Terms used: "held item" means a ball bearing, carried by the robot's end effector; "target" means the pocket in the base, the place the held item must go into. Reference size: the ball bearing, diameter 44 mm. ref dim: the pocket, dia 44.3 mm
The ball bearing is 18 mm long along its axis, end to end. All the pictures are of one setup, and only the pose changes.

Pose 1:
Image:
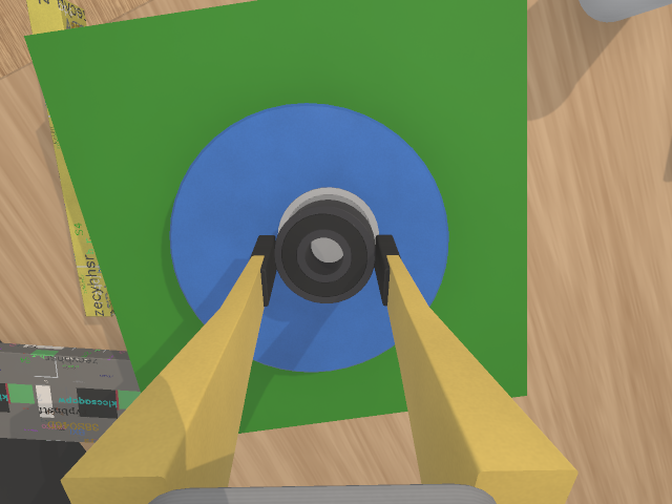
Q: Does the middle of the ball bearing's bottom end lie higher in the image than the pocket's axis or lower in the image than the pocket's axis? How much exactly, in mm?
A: 0 mm
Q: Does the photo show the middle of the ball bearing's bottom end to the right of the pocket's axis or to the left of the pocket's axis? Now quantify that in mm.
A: 0 mm
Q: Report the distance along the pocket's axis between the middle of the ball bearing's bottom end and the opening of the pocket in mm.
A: Hard to tell from nearly end-on: probably 7 to 28 mm. A side view would settle it.

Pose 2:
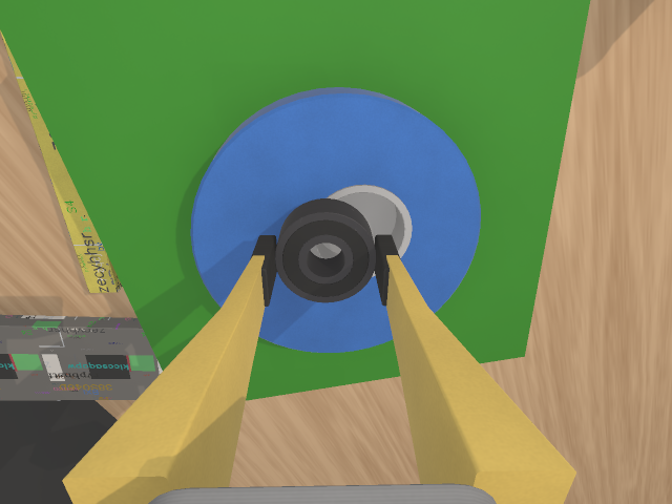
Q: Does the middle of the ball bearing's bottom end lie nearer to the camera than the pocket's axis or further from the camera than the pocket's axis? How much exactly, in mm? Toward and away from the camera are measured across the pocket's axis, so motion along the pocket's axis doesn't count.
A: Nearer, 4 mm
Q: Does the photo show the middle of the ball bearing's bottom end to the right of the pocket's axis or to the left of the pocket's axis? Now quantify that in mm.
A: Left, 17 mm
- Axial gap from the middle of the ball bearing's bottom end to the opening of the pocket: 6 mm

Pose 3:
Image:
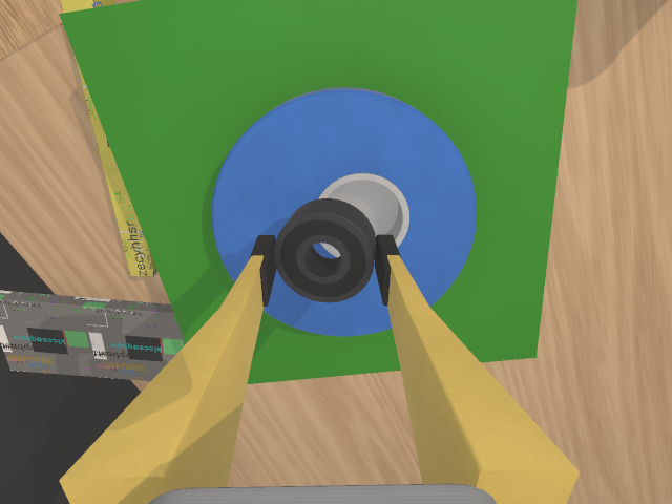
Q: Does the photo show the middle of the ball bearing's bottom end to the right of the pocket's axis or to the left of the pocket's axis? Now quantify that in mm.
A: Left, 16 mm
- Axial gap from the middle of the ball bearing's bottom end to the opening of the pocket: 28 mm

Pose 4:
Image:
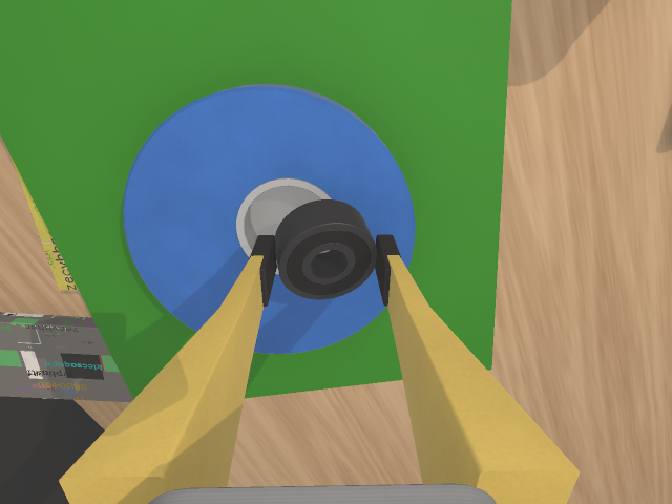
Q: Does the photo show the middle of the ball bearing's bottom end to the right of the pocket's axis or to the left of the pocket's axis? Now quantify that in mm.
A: Right, 16 mm
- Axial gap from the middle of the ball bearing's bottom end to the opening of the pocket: 9 mm

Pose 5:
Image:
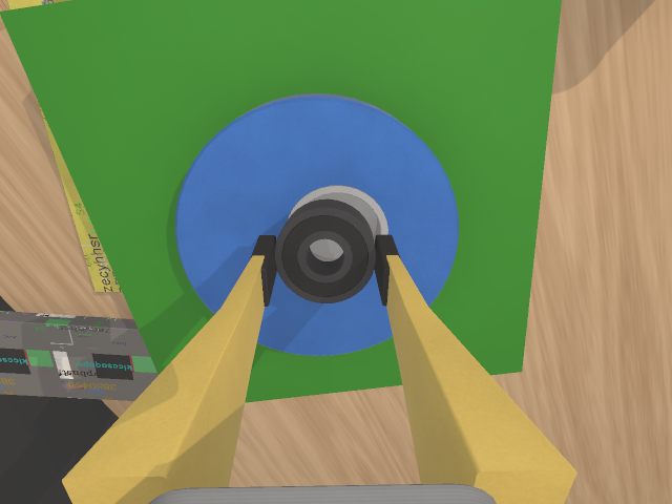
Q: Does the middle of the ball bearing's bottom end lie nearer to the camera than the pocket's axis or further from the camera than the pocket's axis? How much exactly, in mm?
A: Nearer, 1 mm
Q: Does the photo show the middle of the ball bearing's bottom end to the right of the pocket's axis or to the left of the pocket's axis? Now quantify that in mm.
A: Left, 5 mm
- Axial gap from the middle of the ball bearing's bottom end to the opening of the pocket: 12 mm

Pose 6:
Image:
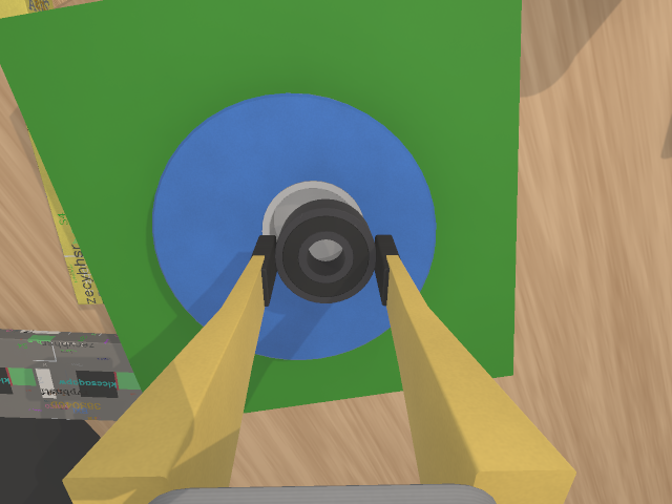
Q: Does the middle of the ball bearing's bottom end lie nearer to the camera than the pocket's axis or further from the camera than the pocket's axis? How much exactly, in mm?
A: Further, 2 mm
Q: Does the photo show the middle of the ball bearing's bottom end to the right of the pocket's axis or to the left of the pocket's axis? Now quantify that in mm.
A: Right, 6 mm
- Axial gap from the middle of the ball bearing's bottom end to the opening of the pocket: 12 mm

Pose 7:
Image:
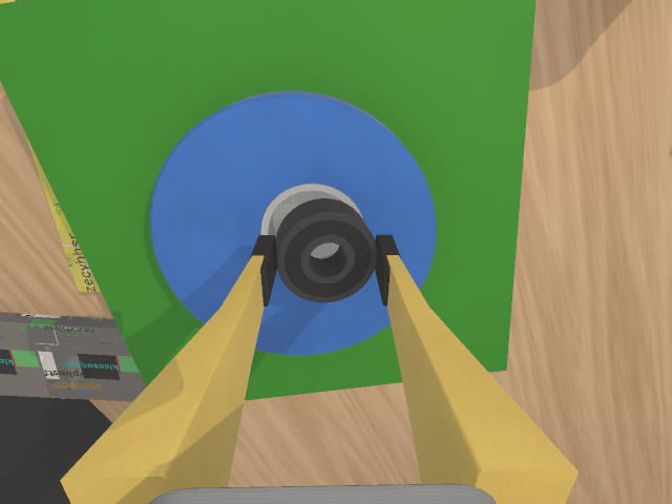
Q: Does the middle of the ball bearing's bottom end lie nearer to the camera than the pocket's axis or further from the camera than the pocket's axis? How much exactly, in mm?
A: Nearer, 1 mm
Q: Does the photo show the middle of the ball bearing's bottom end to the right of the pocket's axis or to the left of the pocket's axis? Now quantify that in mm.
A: Right, 5 mm
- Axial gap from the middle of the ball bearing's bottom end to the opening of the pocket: 11 mm

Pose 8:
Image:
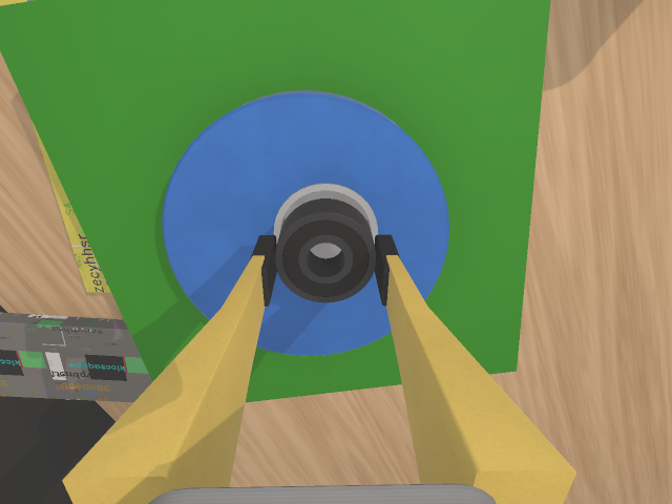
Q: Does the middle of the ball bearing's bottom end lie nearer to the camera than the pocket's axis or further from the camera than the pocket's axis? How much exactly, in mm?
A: 0 mm
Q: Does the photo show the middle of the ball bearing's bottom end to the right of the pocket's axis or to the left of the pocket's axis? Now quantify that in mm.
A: 0 mm
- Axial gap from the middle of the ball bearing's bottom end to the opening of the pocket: 10 mm
